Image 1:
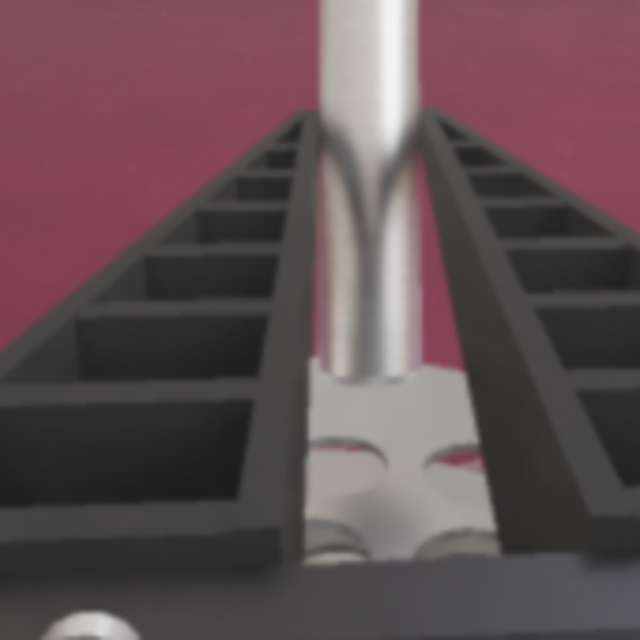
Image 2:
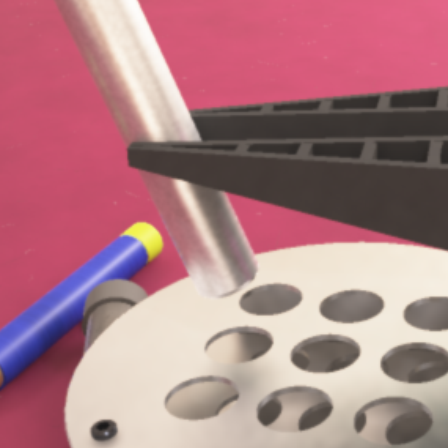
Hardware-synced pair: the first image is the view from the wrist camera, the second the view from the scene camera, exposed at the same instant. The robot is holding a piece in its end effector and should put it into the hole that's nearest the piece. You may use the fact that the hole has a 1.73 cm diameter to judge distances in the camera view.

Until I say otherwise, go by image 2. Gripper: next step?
Tilt the piece's tail end 16 deg to the right and 6 deg toward the viewer, pivoting on its tip. Move the piece 6 mm toward the viewer. Then push it straight in.
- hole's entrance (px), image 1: [333, 464]
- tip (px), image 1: [370, 378]
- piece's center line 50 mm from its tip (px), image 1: [369, 70]
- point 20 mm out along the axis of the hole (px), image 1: [333, 348]
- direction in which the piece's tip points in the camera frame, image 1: [0.01, 0.99, -0.13]
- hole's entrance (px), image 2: [239, 344]
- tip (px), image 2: [231, 284]
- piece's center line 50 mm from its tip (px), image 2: [144, 102]
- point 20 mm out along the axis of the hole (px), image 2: [228, 273]
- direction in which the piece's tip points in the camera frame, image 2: [0.36, 0.86, 0.36]
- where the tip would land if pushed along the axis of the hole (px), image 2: [238, 331]
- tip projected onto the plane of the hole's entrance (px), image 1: [369, 457]
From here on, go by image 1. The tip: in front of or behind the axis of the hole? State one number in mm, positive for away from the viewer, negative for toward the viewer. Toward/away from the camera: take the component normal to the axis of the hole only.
2
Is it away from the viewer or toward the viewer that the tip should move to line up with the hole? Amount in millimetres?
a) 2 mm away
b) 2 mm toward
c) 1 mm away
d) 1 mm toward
b
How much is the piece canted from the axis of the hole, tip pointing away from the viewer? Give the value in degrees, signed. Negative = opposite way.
-17
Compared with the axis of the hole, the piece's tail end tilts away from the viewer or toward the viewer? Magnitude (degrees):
away, 17 deg
